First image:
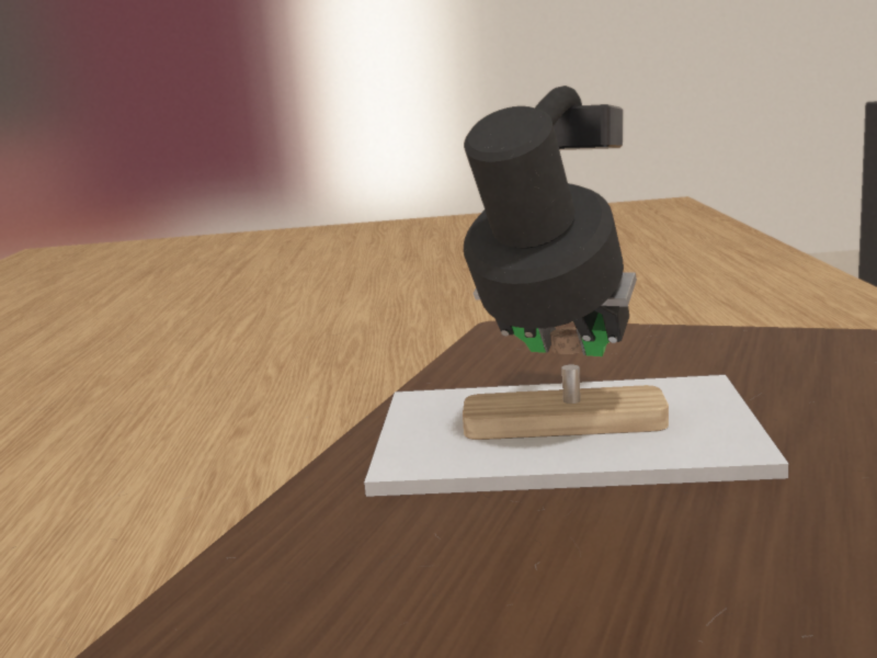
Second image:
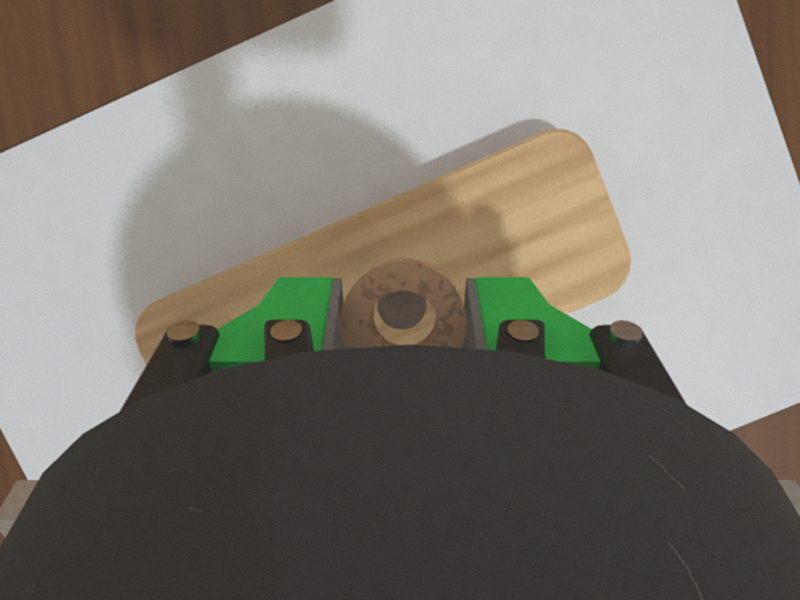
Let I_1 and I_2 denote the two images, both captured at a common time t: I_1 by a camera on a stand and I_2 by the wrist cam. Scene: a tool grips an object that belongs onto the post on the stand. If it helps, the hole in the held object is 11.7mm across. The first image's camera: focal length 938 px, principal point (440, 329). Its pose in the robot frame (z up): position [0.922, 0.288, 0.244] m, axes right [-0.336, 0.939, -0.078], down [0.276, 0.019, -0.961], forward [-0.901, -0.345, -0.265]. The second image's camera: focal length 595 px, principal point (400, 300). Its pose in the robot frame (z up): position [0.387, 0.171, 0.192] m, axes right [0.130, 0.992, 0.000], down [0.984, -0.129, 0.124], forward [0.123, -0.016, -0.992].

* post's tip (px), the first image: (570, 367)
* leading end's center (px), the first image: (570, 348)
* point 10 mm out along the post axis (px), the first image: (569, 351)
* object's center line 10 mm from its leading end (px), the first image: (568, 332)
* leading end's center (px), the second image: (404, 314)
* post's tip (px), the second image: (401, 305)
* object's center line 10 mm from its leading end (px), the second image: (403, 324)
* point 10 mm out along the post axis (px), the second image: (401, 312)
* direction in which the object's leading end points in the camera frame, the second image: [0.04, -0.13, 0.99]
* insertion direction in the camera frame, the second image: [0.00, -0.12, 0.99]
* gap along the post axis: 11.5 mm
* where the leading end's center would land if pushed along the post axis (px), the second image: (404, 306)
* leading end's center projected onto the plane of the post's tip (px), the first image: (571, 367)
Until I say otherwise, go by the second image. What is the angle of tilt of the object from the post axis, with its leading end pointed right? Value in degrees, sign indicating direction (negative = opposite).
2
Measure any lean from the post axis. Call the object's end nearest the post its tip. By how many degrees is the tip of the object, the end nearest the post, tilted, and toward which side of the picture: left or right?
2° to the right
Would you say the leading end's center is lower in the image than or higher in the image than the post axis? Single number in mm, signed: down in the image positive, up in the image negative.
0.3
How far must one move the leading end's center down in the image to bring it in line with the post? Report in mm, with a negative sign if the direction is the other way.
-0.3
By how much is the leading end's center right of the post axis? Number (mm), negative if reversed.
0.5
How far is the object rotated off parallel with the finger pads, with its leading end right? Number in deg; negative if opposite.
2
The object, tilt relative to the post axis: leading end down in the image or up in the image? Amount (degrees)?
0°
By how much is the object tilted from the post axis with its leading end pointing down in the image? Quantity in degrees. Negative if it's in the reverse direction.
0
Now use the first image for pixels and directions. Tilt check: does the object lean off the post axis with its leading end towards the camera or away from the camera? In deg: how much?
0°
